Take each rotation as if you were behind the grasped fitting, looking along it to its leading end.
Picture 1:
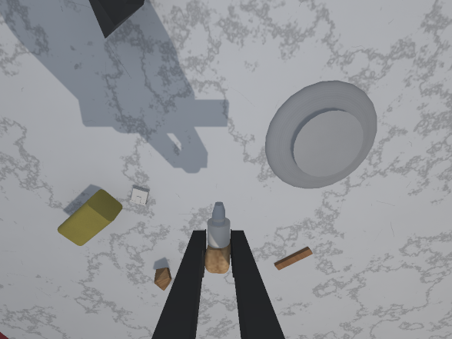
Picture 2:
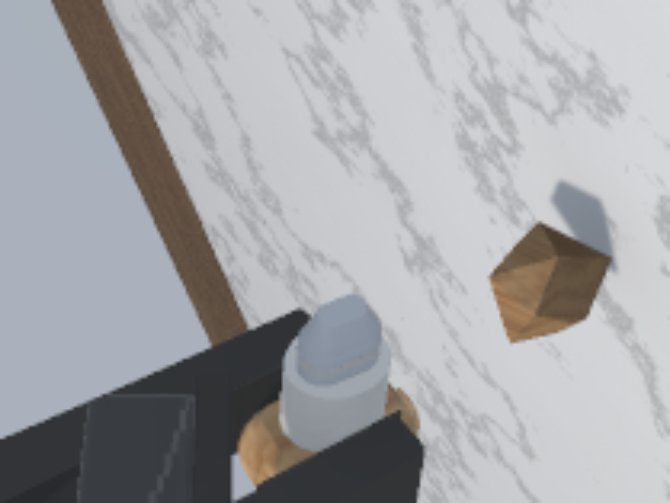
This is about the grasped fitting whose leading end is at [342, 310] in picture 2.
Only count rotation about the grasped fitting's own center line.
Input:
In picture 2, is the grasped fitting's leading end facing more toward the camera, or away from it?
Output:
toward
